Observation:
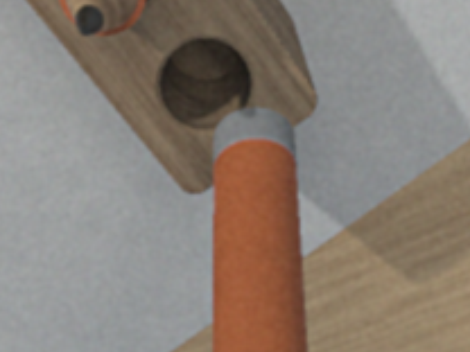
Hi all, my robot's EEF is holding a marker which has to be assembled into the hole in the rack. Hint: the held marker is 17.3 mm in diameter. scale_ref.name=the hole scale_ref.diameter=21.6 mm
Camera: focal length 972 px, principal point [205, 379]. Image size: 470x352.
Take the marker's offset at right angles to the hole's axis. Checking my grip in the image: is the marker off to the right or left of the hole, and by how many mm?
Right, 10.0 mm
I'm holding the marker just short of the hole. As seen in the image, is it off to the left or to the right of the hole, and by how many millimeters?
To the right, 10.0 mm
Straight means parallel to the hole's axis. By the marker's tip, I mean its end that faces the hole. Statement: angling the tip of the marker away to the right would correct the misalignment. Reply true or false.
false
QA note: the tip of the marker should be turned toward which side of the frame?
Left
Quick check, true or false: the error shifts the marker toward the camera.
False
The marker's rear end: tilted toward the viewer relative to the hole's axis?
no
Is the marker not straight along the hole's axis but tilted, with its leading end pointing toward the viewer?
yes
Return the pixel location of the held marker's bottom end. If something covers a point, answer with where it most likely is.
[254, 136]
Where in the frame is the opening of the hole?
[205, 86]
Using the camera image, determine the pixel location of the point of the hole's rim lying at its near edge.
[202, 39]
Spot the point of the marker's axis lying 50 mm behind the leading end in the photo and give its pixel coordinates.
[259, 324]
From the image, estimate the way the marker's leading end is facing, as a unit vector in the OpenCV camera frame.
[0.01, -0.83, 0.56]
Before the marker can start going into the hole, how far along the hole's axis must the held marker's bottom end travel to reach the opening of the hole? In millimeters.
25.2 mm
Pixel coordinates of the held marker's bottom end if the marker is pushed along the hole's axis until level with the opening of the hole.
[249, 99]
